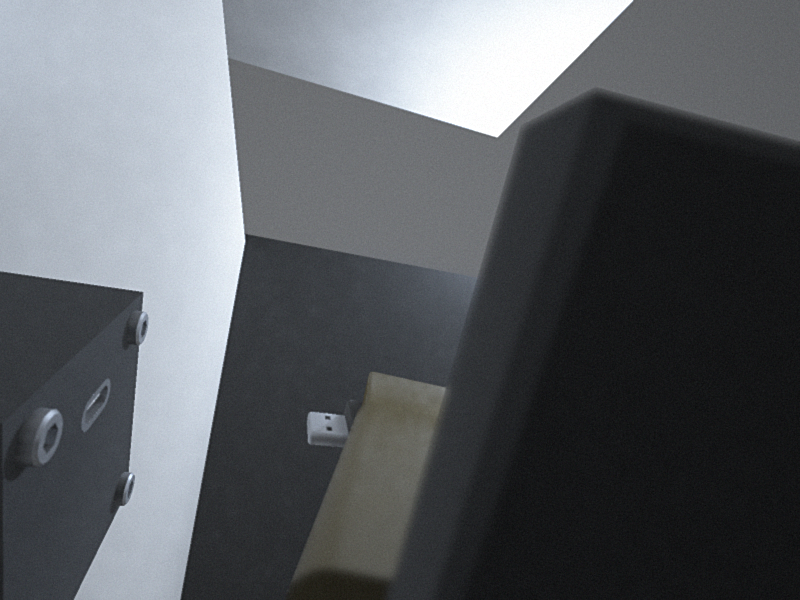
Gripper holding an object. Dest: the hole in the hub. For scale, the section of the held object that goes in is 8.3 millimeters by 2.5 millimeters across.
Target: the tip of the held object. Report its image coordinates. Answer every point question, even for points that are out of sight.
[308, 427]
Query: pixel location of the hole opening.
[96, 404]
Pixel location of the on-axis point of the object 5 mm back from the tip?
[335, 430]
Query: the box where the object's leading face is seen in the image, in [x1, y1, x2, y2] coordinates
[306, 411, 310, 444]
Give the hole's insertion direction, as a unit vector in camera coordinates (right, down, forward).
[-0.95, -0.16, -0.28]
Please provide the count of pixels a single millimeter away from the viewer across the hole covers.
2.0
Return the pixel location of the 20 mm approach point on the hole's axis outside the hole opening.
[225, 414]
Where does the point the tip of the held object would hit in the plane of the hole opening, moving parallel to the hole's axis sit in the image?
[90, 411]
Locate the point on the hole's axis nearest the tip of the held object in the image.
[308, 420]
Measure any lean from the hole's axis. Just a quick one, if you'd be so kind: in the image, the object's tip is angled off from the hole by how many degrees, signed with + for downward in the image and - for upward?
-2°
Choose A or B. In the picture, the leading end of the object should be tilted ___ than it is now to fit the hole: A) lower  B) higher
A
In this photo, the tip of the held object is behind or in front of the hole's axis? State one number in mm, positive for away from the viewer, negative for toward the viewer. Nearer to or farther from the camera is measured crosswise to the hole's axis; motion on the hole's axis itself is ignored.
-2
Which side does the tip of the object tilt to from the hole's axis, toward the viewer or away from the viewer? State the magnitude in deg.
Toward, 1 degree
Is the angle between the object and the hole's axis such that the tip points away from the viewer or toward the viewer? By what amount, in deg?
Toward, 1 degree
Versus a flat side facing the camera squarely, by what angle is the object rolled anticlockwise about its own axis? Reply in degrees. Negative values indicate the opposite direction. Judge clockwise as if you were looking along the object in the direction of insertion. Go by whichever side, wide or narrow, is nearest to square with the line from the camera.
32
